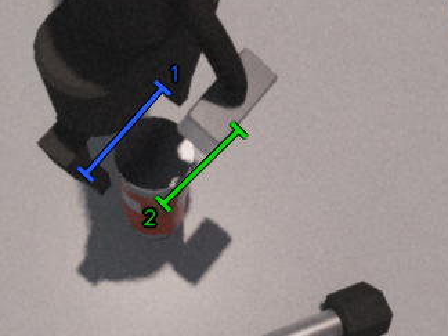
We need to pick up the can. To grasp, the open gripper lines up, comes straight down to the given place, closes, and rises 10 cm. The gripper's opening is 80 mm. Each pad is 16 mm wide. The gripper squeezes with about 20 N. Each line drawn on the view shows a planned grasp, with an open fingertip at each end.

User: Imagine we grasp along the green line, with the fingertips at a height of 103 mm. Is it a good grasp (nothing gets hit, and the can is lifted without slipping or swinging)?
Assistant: No.
